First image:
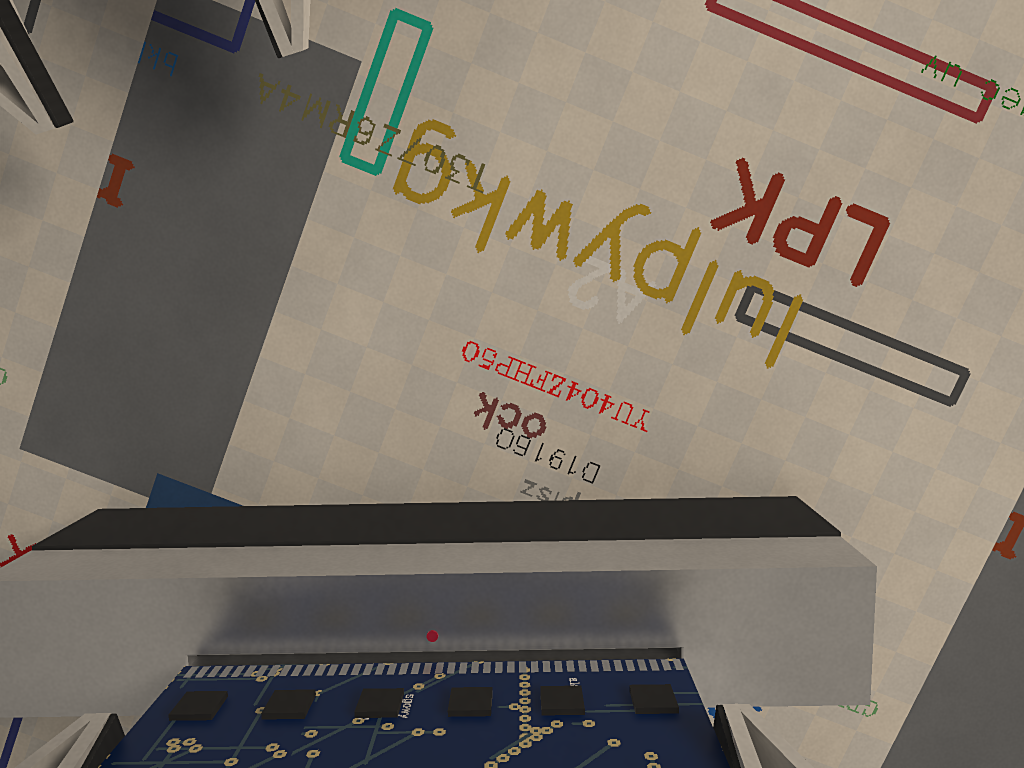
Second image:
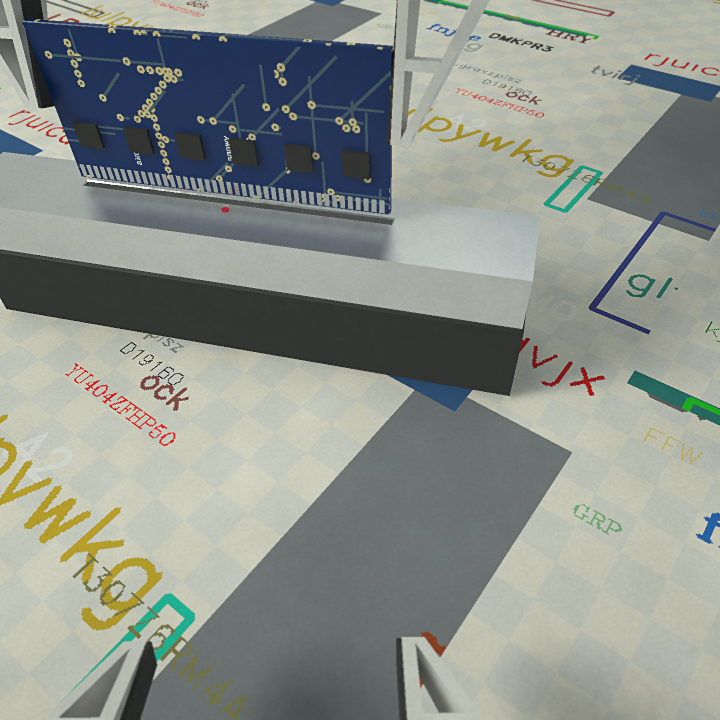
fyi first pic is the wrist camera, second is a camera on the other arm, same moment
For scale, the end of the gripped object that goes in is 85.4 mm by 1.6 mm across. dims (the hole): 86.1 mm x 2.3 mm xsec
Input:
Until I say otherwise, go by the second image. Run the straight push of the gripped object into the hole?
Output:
Yes. It's lined up and straight, so slide it straight in.
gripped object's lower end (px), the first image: x=433, y=666
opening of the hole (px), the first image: x=433, y=658
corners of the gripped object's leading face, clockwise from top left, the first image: x=196, y=665, x=671, y=658, x=671, y=666, x=197, y=674
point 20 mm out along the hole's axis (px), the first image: x=418, y=726
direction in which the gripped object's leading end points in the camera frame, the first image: [0.01, -0.14, 0.99]
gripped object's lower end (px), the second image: x=229, y=193
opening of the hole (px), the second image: x=231, y=201
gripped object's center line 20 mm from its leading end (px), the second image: x=214, y=120
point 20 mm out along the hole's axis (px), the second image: x=217, y=129
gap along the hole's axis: 2 mm
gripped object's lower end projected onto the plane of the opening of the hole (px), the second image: x=231, y=200
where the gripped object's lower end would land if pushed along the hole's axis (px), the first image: x=434, y=659
